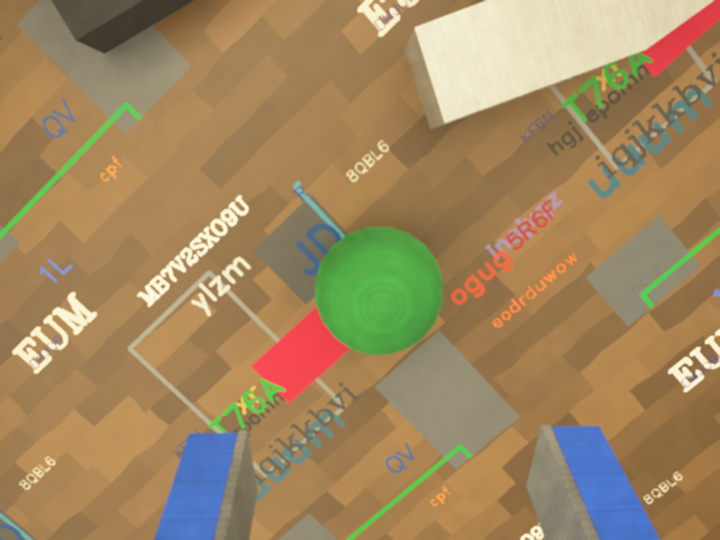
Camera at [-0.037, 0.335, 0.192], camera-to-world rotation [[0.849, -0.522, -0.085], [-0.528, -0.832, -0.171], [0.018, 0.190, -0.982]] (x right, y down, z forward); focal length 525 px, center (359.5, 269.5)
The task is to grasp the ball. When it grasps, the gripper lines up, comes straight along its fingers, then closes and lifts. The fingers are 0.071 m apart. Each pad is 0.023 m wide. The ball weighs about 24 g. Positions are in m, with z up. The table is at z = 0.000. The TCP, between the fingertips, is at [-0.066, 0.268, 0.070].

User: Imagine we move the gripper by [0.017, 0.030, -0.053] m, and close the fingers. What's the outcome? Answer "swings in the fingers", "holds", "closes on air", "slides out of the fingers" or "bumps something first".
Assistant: holds

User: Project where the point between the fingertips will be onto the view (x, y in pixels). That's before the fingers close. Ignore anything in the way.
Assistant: [378, 281]

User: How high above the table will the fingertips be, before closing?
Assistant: 0.017 m

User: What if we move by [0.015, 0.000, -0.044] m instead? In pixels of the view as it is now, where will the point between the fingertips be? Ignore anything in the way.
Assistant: [422, 363]
